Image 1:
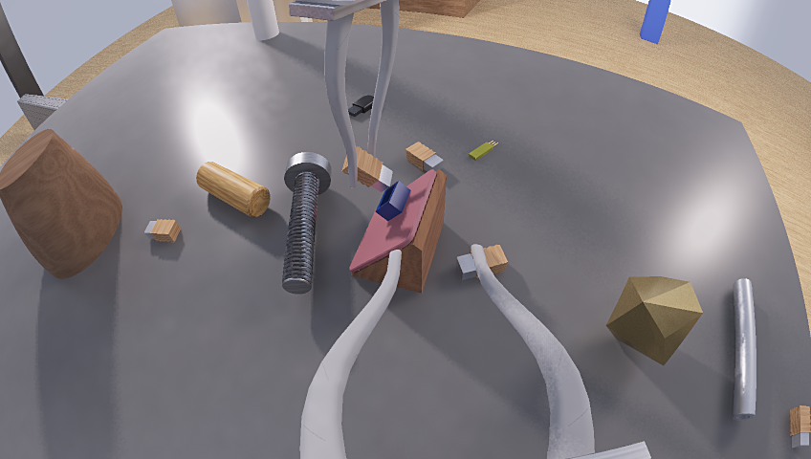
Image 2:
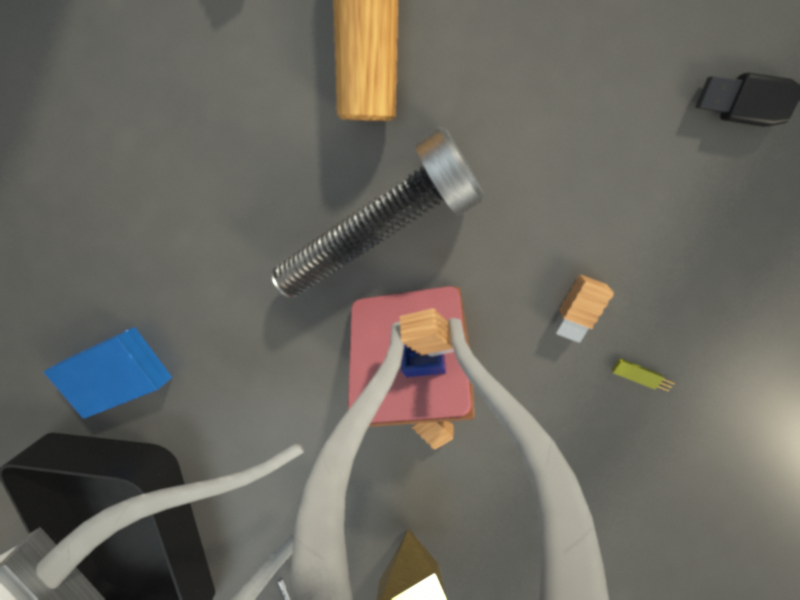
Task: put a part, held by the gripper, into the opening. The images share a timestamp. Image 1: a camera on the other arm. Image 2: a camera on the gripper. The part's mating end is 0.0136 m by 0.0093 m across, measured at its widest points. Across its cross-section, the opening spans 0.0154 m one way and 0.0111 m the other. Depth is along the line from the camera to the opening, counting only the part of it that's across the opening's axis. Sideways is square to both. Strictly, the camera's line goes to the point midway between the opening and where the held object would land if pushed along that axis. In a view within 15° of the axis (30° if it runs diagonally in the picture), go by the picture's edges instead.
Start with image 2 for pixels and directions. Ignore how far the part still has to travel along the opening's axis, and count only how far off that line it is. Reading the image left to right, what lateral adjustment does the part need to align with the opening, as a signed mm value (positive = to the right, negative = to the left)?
-12 mm
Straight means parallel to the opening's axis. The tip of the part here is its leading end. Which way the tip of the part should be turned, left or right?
It should be turned to the left.
